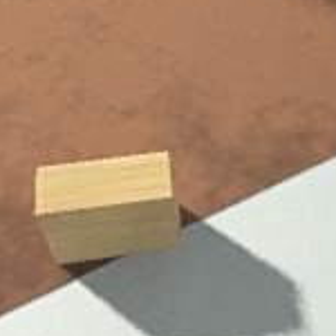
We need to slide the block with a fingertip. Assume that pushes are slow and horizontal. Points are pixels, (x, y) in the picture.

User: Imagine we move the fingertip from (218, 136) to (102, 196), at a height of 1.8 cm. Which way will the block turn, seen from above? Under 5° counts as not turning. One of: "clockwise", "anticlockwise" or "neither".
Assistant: neither
